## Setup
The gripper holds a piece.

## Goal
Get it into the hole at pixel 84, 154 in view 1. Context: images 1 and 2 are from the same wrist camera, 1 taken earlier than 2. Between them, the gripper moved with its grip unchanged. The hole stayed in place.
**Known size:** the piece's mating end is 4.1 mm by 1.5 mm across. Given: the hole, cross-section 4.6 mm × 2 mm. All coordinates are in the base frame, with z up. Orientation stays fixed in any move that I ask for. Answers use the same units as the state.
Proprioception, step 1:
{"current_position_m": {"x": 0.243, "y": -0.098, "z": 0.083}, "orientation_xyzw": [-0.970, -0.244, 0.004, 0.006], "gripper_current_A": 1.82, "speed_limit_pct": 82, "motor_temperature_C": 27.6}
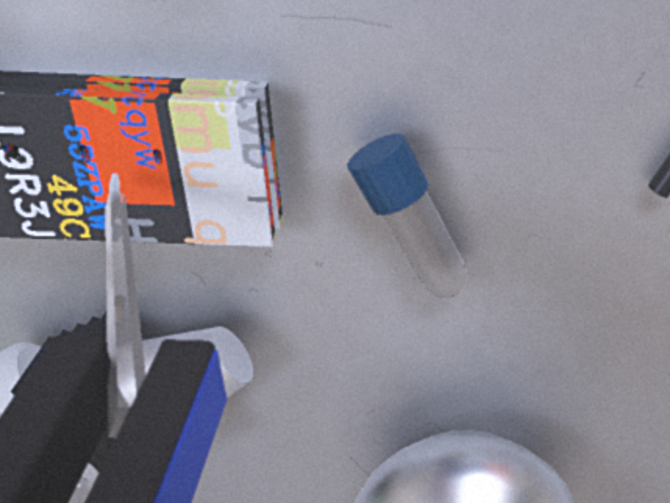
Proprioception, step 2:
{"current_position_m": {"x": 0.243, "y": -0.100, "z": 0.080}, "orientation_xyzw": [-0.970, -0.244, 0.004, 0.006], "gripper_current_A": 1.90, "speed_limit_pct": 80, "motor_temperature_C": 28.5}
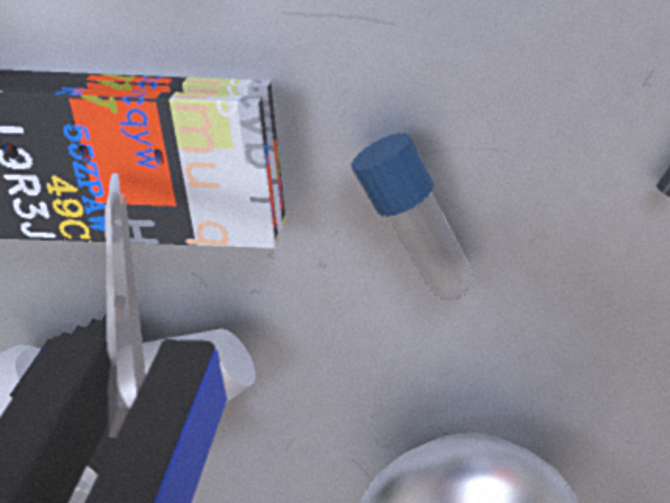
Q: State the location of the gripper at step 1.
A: {"x": 0.243, "y": -0.098, "z": 0.083}
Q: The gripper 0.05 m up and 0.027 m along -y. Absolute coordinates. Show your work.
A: Now at {"x": 0.243, "y": -0.100, "z": 0.080}
Move by {"x": 0.000, "y": -0.027, "z": 0.050}
x: 0.243 + 0.000 = 0.243
y: -0.100 - 0.027 = -0.127
z: 0.080 + 0.050 = 0.130
=> {"x": 0.243, "y": -0.127, "z": 0.130}
